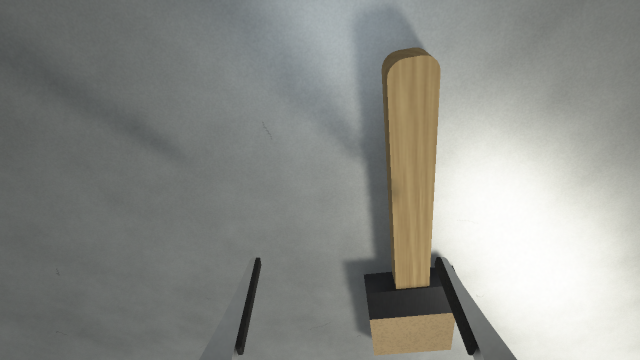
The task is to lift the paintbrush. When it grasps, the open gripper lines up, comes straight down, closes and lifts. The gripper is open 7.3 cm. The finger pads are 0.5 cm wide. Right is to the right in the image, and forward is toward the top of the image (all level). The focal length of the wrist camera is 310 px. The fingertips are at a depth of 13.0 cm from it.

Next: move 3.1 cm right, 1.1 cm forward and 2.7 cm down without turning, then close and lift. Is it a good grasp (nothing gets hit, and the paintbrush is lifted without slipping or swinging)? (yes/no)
yes

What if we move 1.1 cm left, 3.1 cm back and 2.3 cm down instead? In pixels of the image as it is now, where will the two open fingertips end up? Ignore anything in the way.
(254, 265) and (389, 265)

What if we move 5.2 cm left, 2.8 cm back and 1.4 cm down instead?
(169, 276) and (312, 276)

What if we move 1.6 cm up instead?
(254, 293) and (447, 293)

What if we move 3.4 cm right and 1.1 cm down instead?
(340, 242) and (504, 241)

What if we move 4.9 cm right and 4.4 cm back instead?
(367, 320) and (514, 320)
